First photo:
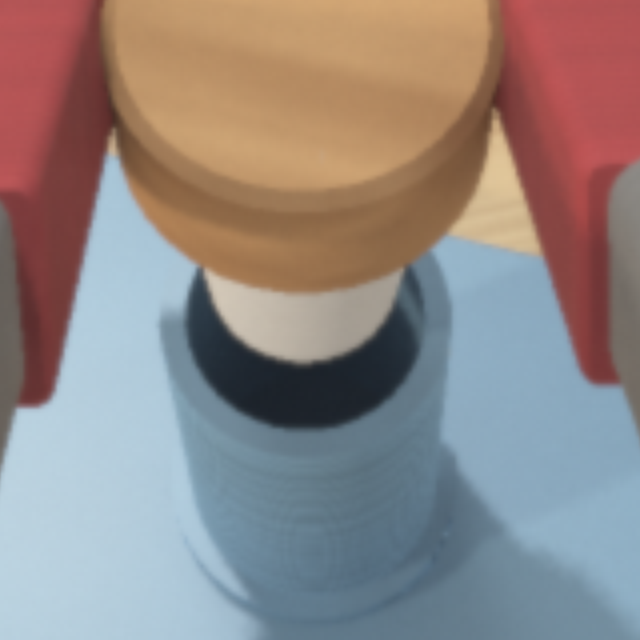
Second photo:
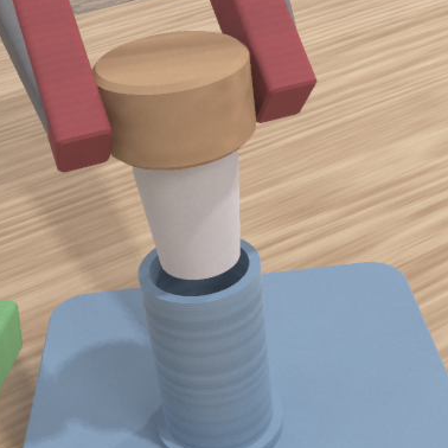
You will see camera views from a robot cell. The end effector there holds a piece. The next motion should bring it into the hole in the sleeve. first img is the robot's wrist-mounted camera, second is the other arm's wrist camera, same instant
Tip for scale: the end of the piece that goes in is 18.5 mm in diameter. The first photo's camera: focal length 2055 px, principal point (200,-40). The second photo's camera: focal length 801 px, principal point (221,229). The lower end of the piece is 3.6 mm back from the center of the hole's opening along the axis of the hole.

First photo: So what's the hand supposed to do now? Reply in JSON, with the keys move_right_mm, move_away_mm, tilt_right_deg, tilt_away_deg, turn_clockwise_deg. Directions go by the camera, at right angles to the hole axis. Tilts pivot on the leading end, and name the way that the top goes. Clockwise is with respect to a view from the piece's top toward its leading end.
{"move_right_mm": -0.1, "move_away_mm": -2.1, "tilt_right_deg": -1, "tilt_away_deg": 0, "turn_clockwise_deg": 0}
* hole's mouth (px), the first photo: (304,314)
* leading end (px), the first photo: (303,271)
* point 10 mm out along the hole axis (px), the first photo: (301,264)
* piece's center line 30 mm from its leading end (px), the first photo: (301,90)
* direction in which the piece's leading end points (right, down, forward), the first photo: [0.05, 0.54, 0.84]
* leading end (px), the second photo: (200,255)
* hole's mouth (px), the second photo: (199,265)
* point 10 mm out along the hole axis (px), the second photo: (192,221)
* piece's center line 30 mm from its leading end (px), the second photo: (177,108)
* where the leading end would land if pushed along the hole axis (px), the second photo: (202,271)
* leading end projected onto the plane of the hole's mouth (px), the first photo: (304,290)
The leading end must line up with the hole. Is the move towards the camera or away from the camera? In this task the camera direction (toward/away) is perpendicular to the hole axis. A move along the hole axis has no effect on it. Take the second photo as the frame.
away
